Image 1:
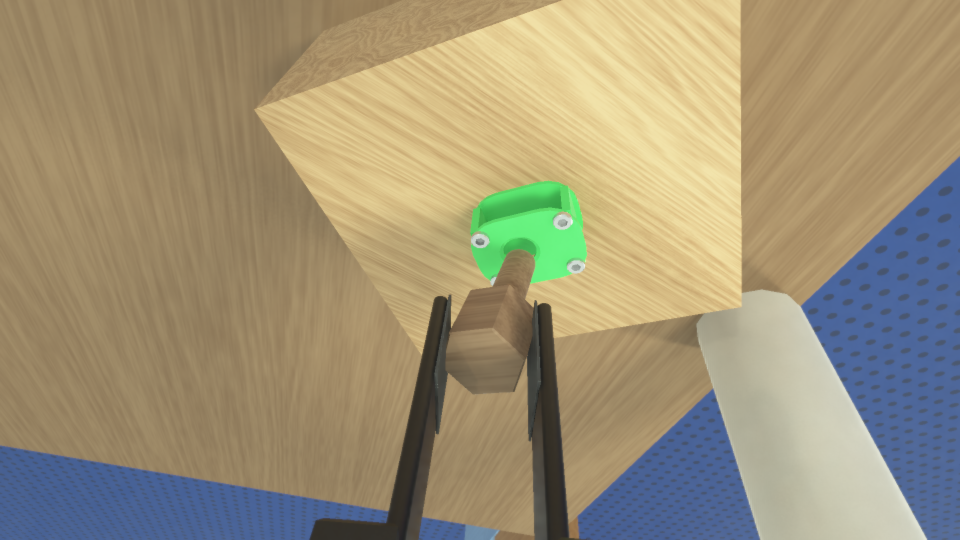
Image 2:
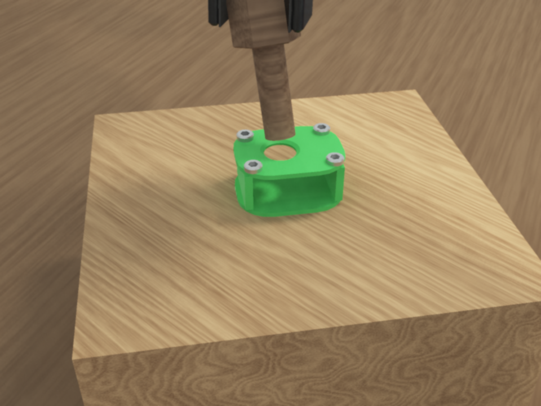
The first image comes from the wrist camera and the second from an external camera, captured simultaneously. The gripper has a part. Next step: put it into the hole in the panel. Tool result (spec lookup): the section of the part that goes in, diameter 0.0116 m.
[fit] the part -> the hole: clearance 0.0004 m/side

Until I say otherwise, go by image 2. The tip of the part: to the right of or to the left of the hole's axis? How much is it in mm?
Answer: 0 mm
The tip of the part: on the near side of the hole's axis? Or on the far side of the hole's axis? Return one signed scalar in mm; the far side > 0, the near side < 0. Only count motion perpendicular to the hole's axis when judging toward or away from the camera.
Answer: 0
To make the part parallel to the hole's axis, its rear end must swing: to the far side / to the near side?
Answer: near side
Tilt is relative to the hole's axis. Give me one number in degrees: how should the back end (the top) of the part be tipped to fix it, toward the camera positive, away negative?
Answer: +15°
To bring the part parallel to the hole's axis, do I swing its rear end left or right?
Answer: right
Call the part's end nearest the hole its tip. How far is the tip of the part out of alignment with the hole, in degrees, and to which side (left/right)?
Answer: 8 degrees, right
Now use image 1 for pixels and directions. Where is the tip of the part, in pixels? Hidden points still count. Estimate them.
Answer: (519, 263)
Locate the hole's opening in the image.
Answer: (519, 252)
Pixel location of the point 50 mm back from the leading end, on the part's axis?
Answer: (488, 346)
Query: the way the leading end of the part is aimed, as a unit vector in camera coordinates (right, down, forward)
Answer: [0.24, -0.48, 0.84]
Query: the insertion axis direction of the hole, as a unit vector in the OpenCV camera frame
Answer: [0.07, -0.68, 0.73]
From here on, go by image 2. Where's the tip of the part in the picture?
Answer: (280, 136)
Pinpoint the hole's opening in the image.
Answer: (280, 149)
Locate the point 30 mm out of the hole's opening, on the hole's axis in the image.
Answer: (280, 77)
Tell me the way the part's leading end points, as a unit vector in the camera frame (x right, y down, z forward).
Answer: [0.14, 0.92, 0.36]
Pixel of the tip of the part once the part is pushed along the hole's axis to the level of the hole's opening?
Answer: (280, 149)
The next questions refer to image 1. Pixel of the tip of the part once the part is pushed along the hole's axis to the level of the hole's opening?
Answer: (520, 252)
